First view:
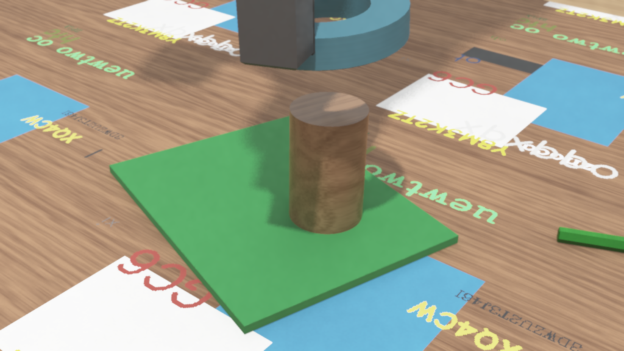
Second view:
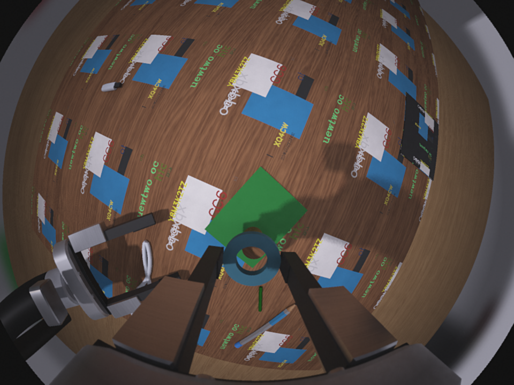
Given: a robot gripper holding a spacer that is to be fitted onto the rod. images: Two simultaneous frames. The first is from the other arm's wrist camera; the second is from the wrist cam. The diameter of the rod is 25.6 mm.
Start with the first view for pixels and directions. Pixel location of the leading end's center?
[324, 34]

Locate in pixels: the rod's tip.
[329, 108]

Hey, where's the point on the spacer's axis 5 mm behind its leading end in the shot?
[323, 19]

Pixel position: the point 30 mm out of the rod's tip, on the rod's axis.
[332, 18]

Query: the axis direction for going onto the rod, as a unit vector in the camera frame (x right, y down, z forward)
[-0.02, 0.86, 0.51]

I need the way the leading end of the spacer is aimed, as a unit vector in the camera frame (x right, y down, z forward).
[0.05, 0.84, 0.54]

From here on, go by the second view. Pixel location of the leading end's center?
[251, 257]

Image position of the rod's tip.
[254, 248]

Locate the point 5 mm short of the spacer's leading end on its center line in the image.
[251, 259]

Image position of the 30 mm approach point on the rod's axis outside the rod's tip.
[255, 261]

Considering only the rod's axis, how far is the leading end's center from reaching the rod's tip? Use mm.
25.6 mm

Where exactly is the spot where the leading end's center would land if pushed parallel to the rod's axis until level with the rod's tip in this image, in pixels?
[251, 247]

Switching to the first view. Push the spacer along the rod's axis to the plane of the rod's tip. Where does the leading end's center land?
[322, 111]

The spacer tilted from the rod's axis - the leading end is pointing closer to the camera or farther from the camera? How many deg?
3 deg farther

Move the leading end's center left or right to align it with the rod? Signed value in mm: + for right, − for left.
2.2

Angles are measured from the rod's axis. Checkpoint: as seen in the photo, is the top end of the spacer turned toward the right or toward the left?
left

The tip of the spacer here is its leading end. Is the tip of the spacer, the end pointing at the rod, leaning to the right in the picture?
Yes

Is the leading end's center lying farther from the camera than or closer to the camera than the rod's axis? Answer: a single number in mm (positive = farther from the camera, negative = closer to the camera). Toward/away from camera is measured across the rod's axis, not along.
-2.6

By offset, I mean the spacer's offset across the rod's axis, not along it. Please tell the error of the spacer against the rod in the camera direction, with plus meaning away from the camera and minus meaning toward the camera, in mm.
-2.6 mm

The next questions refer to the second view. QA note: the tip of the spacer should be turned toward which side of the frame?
Left

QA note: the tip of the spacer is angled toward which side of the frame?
Right

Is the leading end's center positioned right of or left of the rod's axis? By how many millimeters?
2.9 mm left

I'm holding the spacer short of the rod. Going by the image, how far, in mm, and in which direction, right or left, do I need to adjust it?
2.9 mm, right

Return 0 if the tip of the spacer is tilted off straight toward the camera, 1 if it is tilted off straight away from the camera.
1

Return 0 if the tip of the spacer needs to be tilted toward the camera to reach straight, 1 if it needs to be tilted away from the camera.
0
